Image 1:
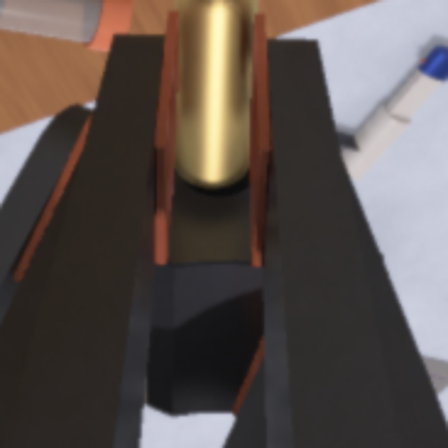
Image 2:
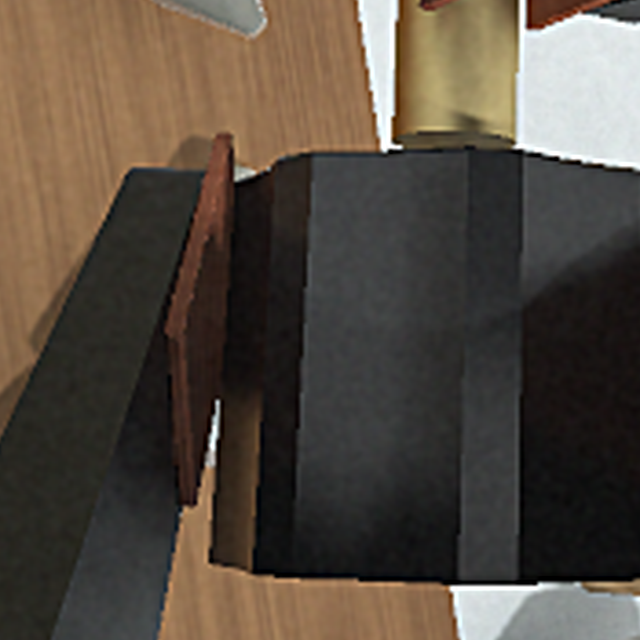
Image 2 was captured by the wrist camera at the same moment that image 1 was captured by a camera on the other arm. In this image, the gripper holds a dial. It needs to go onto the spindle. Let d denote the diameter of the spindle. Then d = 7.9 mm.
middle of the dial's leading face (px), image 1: [218, 168]
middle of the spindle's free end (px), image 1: [211, 159]
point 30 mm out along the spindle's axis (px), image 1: [204, 350]
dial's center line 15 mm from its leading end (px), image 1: [214, 267]
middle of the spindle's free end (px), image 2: [454, 142]
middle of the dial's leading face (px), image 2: [452, 186]
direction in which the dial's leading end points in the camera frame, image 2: [0.02, -0.96, 0.28]
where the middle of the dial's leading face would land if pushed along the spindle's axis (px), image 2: [453, 147]
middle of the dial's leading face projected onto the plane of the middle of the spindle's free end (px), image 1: [219, 150]

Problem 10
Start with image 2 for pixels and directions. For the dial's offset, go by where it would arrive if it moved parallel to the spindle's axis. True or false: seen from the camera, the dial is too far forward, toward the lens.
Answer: False

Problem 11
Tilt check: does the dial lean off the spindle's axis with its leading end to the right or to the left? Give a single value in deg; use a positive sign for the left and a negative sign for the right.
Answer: 0

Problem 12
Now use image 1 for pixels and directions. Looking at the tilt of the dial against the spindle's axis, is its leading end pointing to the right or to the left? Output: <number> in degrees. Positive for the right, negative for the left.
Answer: 0
